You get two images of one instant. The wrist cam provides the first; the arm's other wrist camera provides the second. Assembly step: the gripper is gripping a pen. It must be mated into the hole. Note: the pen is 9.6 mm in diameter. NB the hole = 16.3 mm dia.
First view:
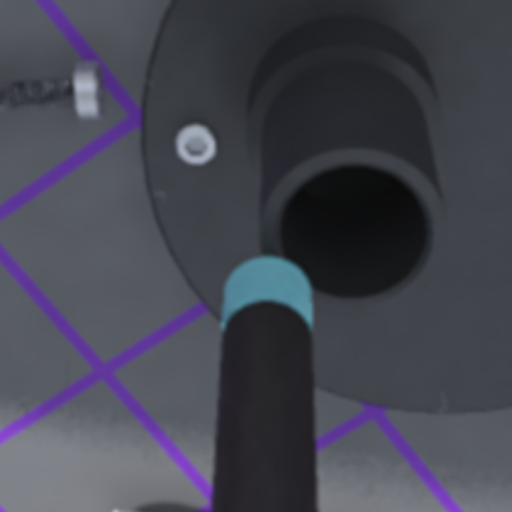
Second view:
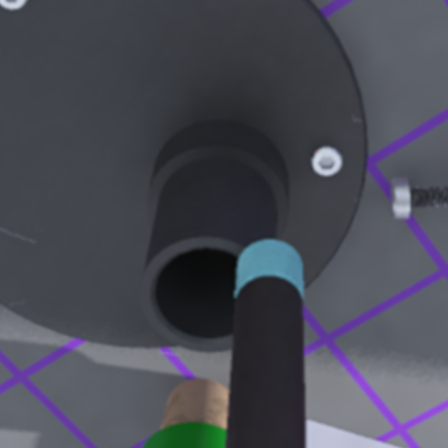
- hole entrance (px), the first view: (353, 235)
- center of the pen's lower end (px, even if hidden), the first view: (267, 292)
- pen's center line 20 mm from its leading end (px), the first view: (266, 383)
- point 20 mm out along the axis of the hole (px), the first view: (361, 322)
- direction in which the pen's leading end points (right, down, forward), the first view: [0.03, -0.45, 0.89]
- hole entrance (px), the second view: (208, 296)
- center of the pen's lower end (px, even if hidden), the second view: (270, 264)
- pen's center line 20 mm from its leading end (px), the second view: (268, 339)
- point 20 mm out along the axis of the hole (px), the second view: (199, 373)
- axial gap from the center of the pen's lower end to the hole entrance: 1 mm
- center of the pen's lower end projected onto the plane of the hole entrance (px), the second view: (270, 261)
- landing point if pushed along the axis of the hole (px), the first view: (267, 287)
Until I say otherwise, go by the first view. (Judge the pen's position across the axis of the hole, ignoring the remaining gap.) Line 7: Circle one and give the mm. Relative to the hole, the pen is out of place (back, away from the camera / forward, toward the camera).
Back, away from the camera, 6 mm
